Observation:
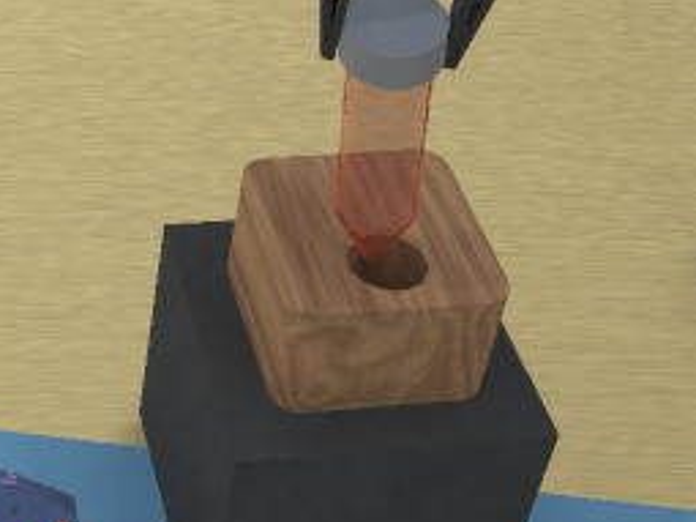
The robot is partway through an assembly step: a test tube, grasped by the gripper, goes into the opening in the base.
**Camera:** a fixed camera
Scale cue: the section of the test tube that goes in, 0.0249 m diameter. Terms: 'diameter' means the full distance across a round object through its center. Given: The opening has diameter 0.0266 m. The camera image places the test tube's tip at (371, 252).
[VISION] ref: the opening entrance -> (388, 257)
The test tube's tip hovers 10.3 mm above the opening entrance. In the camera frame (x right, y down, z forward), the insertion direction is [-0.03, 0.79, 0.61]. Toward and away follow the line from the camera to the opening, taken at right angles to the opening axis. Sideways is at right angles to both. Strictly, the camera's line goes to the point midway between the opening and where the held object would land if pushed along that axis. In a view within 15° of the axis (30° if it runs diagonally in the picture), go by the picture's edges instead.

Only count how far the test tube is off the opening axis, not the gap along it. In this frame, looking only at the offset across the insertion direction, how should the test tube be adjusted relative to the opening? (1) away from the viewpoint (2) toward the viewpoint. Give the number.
1
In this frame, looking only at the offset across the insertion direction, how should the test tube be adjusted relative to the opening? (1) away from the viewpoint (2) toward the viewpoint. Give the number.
1
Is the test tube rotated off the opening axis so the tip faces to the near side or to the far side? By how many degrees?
Far side, 8°
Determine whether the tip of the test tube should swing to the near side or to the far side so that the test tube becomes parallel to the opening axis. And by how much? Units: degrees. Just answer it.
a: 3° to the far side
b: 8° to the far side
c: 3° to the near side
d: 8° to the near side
d
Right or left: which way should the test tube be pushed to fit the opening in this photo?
It should be pushed to the right.
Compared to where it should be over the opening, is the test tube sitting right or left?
left
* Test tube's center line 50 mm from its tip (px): (381, 146)
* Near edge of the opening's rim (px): (382, 284)
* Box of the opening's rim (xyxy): [348, 229, 429, 286]
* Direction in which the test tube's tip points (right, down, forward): [0.10, 0.72, 0.68]
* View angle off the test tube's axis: 39°
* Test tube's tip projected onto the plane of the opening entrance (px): (365, 274)
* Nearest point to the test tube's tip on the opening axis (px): (394, 235)
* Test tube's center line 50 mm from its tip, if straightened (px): (399, 134)
